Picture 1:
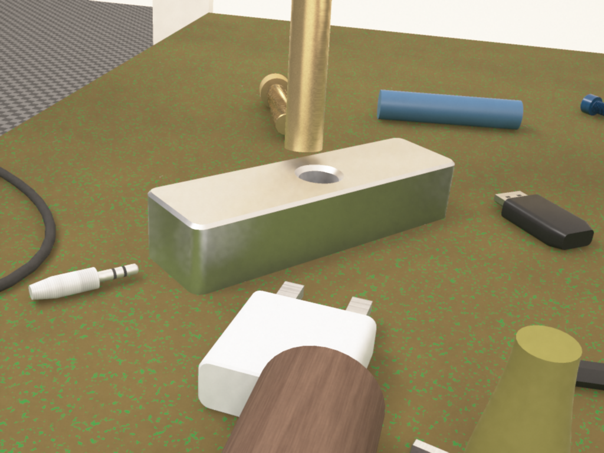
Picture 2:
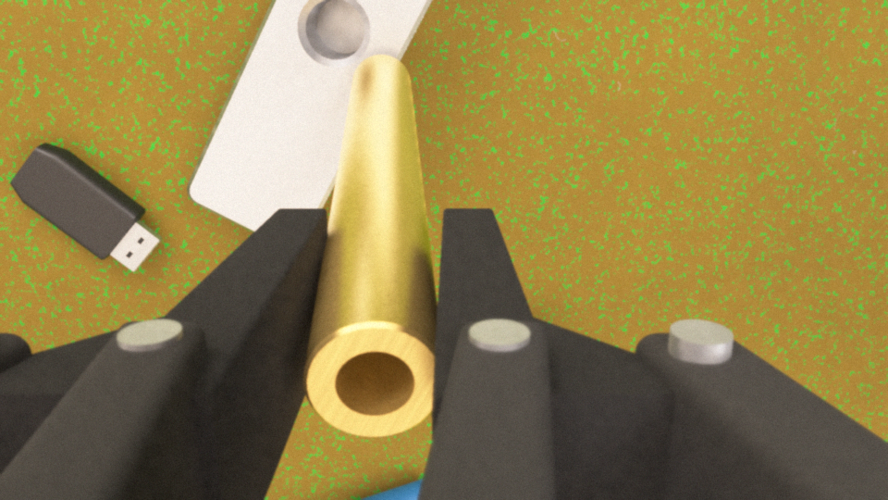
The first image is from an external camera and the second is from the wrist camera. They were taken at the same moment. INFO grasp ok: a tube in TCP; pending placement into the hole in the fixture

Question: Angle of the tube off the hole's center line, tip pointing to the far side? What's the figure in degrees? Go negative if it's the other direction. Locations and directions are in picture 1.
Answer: -8
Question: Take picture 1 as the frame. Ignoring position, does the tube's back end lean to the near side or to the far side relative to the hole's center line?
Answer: far side
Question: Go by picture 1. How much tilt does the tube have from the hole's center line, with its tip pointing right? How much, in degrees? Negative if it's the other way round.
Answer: 1
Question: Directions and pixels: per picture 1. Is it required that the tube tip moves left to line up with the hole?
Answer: no
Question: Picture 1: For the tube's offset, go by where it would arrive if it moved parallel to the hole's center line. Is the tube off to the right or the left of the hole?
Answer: It's off to the left.
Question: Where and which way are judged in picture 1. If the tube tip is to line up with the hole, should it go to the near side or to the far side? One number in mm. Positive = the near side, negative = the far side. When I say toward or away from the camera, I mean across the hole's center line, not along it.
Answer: 16.3
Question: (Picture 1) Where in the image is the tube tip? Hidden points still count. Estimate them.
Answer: (303, 148)
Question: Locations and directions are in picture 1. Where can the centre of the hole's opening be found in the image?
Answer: (319, 173)
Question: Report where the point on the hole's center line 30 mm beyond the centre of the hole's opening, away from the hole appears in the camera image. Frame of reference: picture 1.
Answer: (326, 95)
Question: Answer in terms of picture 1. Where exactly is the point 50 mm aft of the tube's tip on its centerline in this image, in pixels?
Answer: (310, 15)
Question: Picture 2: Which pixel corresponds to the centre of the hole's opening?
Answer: (334, 30)
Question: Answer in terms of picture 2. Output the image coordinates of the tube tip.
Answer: (381, 83)
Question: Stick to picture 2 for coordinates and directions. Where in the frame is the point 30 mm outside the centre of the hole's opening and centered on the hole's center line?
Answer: (314, 38)
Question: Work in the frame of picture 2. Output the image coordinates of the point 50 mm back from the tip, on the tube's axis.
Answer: (380, 147)
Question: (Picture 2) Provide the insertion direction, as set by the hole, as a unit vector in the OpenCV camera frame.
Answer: [-0.02, -0.34, 0.94]
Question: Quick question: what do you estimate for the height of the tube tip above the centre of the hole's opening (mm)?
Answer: 3.8 mm
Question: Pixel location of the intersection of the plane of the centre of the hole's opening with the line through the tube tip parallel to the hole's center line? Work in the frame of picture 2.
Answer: (382, 82)
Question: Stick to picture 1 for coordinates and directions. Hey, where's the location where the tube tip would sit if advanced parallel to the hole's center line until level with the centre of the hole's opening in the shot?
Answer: (302, 157)
